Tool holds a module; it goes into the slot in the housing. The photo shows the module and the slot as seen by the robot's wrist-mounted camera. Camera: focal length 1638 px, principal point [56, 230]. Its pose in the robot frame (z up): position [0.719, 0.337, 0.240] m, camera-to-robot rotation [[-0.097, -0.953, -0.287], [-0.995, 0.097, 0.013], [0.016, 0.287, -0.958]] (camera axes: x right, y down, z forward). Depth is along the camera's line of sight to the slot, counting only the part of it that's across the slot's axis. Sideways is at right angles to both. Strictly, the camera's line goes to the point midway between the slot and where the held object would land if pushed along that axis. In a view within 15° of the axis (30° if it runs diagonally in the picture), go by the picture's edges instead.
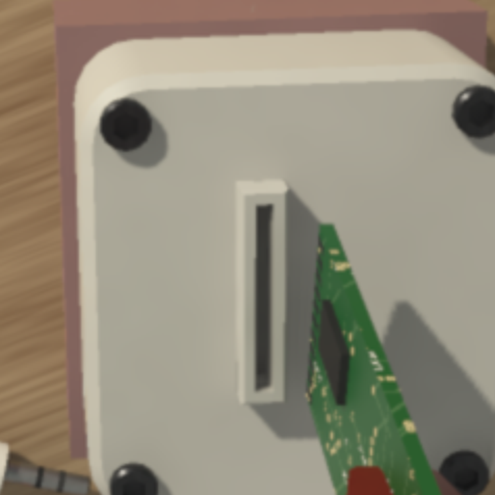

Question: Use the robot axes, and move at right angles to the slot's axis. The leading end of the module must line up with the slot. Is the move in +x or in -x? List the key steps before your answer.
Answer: Move right ≈ -5.4 mm, along [0.34, -0.94, 0.00]
Move away from the camera ≈ -3.4 mm, along [-0.94, -0.34, 0.00]
x: -5.4 × 0.34 + -3.4 × -0.94 = 1.4 mm
Answer: +x
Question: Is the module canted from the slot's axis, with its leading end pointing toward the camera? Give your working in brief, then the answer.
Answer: Leading end at [318, 310]
30 mm back along its center line: [366, 449]
If it were straight, that would be at [368, 408]
The difference has a component of 37.5 px away from the camera
At about 8.91 px/mm, that's 37.5 / 8.91 = 4.2 mm
Its rear end leans asin(4.2 / 30) = 8° that way, so its leading end points toward the camera
Answer: Yes
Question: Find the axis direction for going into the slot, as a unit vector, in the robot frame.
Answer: [0.00, 0.00, -1.00]
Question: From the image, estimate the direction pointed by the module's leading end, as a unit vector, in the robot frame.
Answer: [0.15, -0.01, -0.99]
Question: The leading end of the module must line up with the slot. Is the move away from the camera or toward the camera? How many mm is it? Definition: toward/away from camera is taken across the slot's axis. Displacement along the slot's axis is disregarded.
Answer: Toward, 3.4 mm
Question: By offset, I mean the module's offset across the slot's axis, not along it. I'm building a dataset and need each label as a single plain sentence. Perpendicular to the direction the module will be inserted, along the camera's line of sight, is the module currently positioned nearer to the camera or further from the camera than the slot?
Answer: It is positioned further from the camera.
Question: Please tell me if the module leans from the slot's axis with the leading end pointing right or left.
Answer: Right
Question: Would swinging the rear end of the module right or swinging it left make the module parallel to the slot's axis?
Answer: Right
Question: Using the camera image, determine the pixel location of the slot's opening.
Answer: [264, 299]
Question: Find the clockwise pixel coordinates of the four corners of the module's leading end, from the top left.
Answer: [319, 222], [332, 222], [318, 394], [305, 394]
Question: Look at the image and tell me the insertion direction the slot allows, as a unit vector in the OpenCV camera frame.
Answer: [-0.02, -0.29, 0.96]
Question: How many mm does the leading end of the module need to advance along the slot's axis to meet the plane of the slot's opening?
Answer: 1.9 mm
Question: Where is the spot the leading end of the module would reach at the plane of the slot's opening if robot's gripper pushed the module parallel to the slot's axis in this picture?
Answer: [316, 305]
